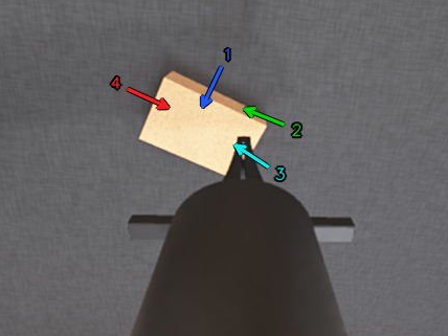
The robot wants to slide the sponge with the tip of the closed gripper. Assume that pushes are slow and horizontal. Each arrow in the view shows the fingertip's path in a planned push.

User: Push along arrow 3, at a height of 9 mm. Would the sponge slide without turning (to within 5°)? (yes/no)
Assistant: yes
